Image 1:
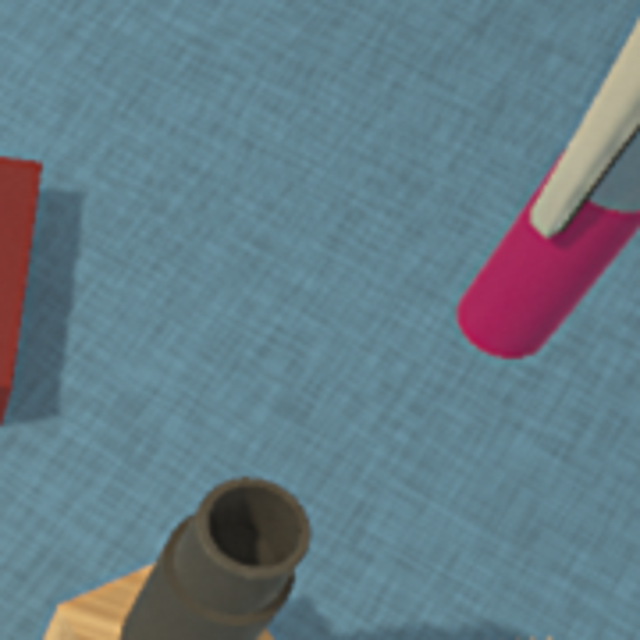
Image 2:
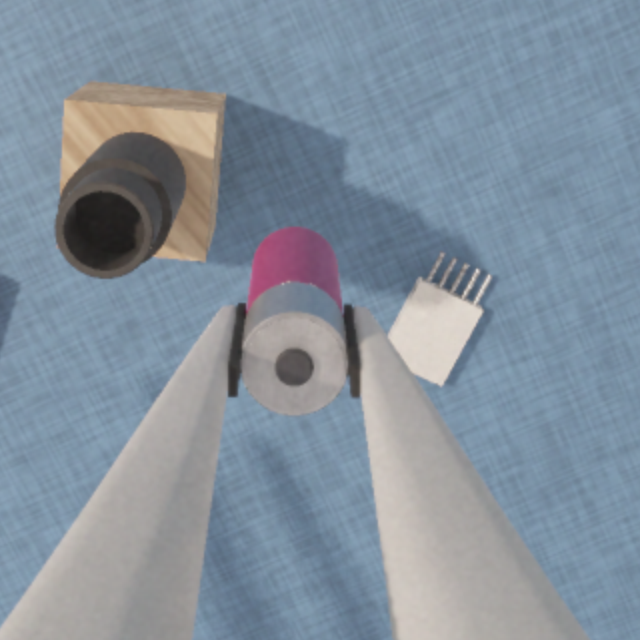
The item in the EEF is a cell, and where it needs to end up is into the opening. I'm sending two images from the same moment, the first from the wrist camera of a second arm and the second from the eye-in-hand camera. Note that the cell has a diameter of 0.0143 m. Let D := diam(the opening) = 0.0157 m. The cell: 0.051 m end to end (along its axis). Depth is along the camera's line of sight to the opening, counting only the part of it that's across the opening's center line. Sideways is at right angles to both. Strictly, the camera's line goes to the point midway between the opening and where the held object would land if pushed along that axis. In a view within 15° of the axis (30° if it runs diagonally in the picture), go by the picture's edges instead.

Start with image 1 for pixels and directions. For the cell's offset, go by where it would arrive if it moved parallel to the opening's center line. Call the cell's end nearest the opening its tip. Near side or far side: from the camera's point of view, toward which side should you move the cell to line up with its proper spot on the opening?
Near side
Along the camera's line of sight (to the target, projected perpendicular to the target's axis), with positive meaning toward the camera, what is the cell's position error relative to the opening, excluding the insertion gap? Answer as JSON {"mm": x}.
{"mm": -34.3}
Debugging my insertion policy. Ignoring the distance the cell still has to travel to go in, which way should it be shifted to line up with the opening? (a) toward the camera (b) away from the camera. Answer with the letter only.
a
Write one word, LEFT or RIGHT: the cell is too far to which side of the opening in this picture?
RIGHT
